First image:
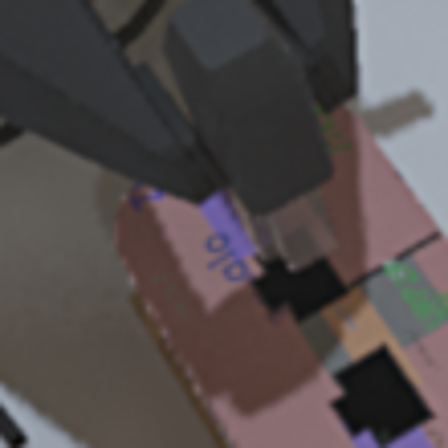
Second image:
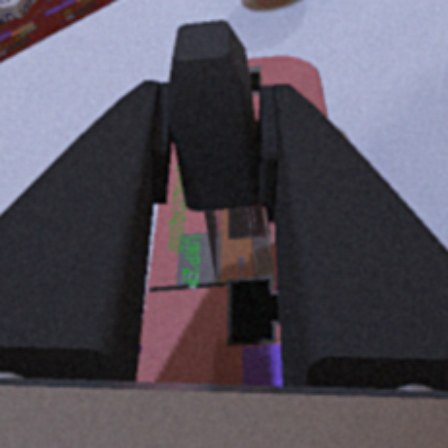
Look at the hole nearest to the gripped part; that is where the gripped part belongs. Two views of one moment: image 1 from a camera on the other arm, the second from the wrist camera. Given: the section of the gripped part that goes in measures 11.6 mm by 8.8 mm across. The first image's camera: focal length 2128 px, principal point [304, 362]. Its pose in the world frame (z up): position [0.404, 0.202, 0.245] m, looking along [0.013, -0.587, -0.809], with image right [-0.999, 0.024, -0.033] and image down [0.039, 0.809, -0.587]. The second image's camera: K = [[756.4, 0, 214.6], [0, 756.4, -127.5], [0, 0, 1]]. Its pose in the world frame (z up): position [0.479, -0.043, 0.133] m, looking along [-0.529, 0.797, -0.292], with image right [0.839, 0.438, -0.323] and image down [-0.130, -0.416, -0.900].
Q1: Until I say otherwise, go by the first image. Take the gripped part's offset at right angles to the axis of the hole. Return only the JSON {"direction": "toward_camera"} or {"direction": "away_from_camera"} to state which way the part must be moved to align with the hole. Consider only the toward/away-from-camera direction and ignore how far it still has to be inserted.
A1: {"direction": "away_from_camera"}
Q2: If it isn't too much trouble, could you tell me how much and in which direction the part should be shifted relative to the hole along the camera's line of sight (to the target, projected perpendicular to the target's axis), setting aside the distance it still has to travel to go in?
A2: 1.2 mm away from the camera
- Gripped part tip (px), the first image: [294, 228]
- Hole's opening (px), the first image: [301, 274]
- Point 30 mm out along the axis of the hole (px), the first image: [244, 139]
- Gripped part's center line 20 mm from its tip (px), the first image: [259, 133]
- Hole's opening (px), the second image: [251, 309]
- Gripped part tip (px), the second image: [236, 250]
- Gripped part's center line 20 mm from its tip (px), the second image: [220, 150]
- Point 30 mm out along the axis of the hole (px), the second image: [231, 162]
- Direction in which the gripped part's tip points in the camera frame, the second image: [0.14, 0.94, 0.31]
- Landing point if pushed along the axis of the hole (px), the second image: [243, 302]
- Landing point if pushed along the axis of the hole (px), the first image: [314, 276]
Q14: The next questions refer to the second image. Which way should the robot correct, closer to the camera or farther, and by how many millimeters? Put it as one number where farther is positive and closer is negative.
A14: -1.5 mm
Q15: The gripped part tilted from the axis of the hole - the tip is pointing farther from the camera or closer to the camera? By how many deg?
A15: 0°
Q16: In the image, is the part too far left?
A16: Yes
